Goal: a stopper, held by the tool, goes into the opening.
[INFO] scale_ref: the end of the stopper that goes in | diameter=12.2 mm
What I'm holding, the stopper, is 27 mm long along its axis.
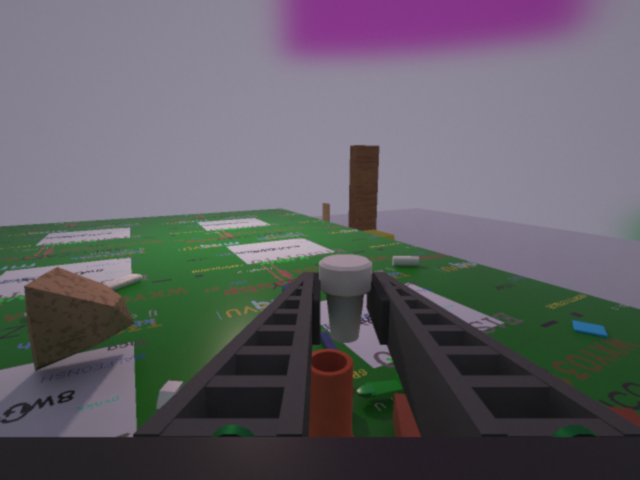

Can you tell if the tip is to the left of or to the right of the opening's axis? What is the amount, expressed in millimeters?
Right, 5 mm
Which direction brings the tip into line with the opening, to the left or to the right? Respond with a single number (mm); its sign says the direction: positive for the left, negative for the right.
5
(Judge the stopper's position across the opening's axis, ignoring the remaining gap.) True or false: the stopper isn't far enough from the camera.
False
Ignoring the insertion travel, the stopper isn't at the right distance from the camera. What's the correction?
Bring it closer to the camera.
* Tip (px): [344, 335]
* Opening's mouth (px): [328, 361]
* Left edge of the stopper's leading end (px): [330, 335]
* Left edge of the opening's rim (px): [310, 360]
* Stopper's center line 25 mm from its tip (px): [345, 265]
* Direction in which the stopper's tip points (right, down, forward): [0.01, 0.97, 0.23]
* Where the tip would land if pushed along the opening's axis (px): [344, 360]
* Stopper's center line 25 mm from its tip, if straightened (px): [346, 265]
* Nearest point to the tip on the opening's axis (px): [328, 336]
